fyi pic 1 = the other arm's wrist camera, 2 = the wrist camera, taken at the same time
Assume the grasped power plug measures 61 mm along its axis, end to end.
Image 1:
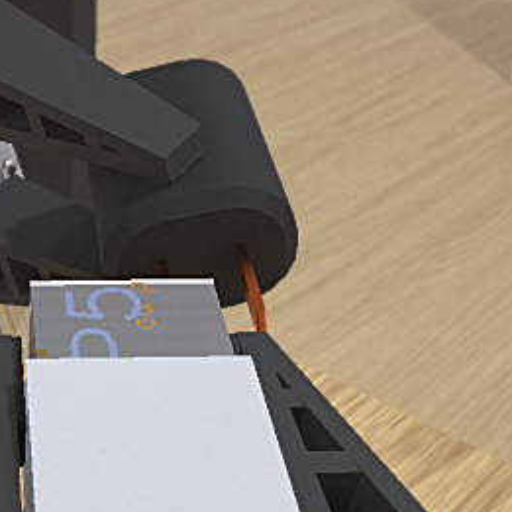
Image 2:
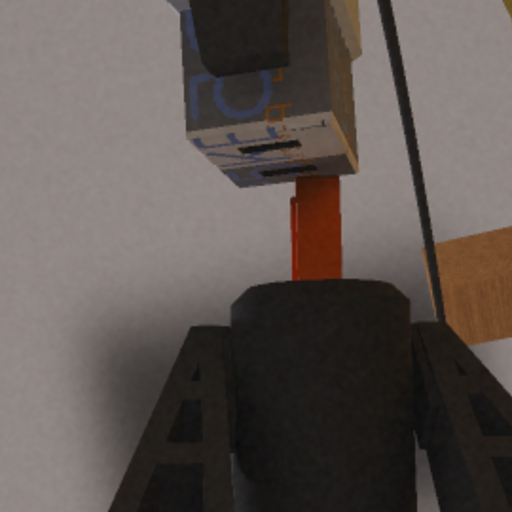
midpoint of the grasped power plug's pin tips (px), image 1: [219, 332]
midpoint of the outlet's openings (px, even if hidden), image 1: [115, 326]
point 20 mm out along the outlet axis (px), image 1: [102, 246]
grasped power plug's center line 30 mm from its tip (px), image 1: [188, 213]
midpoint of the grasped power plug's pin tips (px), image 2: [313, 186]
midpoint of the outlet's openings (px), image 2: [279, 159]
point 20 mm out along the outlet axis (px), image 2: [288, 306]
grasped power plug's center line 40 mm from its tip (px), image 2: [320, 453]
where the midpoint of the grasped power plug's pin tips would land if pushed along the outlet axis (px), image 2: [313, 184]
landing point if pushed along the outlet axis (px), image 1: [220, 334]
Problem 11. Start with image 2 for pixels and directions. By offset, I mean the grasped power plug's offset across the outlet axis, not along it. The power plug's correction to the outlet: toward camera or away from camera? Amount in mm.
Toward camera, 15 mm.
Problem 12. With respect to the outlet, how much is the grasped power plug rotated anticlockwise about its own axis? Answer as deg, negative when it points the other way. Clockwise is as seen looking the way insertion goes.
-14
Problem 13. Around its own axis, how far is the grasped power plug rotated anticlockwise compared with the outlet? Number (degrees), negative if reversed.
-14
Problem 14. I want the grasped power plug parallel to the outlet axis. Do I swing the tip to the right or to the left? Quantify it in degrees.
left, 2 deg
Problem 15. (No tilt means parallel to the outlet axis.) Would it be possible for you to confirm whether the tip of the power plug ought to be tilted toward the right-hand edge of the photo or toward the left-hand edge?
It ought to be tilted toward the left-hand edge.
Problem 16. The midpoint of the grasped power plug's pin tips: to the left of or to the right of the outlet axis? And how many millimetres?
right, 5 mm
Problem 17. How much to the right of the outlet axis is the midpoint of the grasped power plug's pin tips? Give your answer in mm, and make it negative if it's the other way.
5
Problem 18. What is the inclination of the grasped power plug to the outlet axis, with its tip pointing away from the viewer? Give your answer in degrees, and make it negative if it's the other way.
0
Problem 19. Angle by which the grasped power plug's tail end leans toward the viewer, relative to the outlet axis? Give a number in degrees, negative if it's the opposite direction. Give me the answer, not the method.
0
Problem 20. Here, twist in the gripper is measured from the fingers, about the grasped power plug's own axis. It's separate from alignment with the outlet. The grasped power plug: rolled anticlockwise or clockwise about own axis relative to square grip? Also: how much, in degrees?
anticlockwise, 3 deg
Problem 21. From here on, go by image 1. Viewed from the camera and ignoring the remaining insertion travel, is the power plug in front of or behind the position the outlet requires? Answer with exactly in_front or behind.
behind
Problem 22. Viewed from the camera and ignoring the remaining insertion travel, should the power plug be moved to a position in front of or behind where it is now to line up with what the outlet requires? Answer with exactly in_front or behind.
in_front
